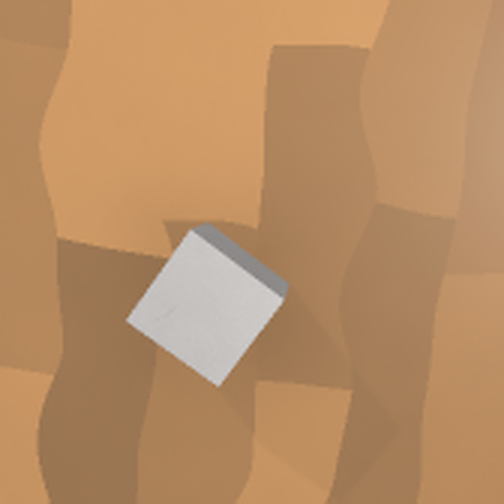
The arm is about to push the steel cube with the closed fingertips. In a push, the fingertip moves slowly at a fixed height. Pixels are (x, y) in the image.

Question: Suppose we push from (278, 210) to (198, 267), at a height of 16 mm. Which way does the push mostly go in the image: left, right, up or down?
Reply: left

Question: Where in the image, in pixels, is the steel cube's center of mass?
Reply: (213, 301)

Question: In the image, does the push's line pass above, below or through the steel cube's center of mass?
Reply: Above it

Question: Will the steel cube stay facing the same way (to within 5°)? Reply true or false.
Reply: false
